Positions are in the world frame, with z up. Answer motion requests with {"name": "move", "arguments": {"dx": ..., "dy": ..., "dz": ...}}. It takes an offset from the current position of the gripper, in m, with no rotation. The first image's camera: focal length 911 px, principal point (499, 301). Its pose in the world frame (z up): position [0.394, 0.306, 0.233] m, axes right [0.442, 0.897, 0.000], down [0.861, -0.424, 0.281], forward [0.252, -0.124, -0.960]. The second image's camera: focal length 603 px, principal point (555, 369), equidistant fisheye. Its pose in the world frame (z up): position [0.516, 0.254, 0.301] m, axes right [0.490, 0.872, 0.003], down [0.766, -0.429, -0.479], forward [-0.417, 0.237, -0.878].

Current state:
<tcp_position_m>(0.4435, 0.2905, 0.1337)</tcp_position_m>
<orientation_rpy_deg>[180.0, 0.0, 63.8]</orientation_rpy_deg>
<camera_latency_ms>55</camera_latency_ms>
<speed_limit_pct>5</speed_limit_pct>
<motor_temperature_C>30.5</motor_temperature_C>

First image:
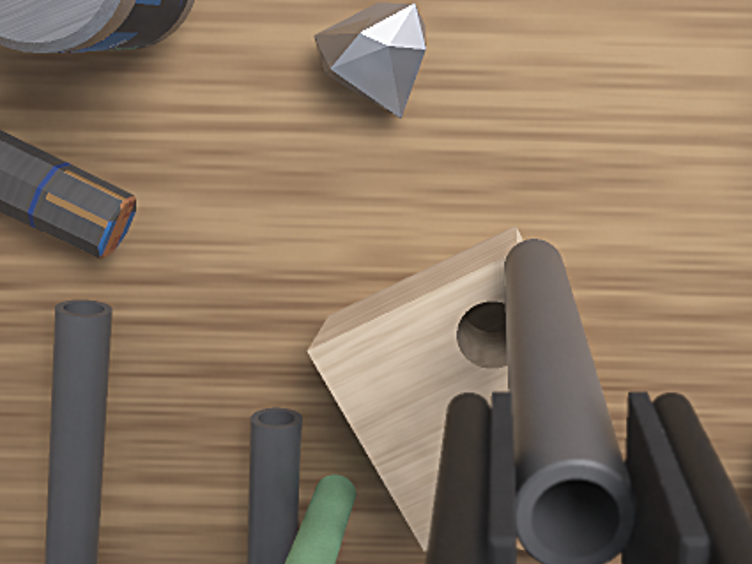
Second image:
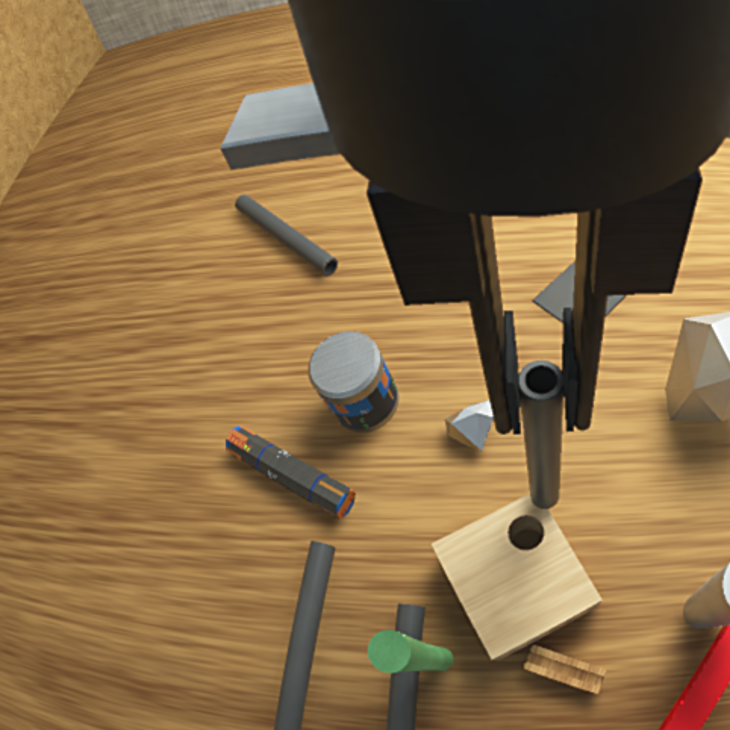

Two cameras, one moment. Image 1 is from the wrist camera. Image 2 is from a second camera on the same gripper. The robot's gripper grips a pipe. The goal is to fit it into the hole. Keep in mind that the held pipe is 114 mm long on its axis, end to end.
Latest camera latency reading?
55 ms
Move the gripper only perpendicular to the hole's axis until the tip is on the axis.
{"name": "move", "arguments": {"dx": 0.0111, "dy": -0.0161, "dz": 0.0000}}
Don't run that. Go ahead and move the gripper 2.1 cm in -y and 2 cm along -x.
{"name": "move", "arguments": {"dx": -0.0200, "dy": -0.0210, "dz": 0.0000}}
